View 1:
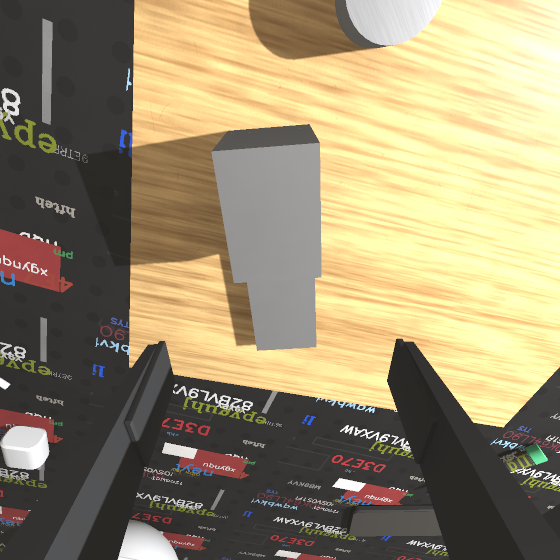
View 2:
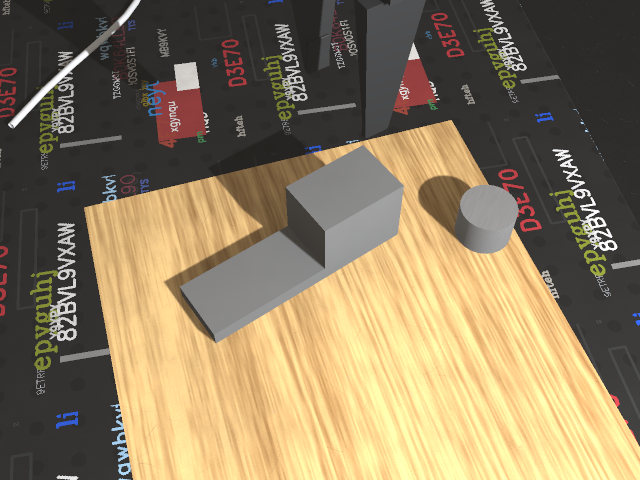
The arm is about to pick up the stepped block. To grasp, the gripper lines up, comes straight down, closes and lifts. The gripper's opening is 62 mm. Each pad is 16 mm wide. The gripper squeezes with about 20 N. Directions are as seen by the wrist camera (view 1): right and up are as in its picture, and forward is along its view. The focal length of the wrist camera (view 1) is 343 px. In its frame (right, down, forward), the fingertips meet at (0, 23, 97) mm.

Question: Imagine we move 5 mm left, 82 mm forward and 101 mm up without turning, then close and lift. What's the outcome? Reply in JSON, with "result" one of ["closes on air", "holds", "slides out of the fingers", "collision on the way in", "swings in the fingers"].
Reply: {"result": "holds"}

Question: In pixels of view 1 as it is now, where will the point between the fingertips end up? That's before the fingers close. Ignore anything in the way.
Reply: (271, 129)
